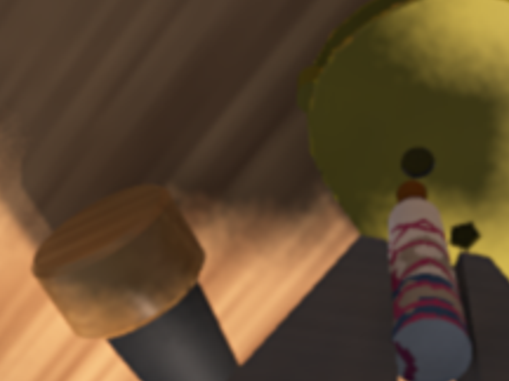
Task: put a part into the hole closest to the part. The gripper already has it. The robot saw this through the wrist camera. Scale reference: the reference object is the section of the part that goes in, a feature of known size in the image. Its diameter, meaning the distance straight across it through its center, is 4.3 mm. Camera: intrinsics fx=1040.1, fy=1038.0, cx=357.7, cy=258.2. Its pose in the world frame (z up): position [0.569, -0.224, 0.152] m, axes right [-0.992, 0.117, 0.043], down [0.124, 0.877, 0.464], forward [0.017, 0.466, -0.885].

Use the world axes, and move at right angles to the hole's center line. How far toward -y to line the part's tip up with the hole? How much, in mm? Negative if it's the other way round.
-0.3
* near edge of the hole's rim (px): (414, 147)
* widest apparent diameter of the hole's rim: 33 px
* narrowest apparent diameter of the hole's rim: 30 px
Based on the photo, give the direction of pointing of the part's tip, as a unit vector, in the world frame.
[-0.04, 0.02, -1.00]
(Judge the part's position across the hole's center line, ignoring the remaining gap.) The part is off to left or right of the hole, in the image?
Left
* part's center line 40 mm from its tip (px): (429, 348)
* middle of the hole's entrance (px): (417, 162)
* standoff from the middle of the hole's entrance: 11.3 mm
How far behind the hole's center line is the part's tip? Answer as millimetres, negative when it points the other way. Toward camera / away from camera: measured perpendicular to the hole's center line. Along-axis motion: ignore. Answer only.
-0.6
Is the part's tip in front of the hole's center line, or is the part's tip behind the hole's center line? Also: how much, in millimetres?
in front, 0.6 mm
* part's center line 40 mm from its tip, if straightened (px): (446, 352)
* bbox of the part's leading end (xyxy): [396, 179, 427, 208]
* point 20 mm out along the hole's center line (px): (432, 221)
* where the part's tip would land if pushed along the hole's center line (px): (404, 162)
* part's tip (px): (411, 193)
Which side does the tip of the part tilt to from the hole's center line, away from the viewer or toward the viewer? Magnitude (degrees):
away, 1°
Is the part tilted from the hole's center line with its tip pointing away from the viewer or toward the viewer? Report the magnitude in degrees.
away, 1°
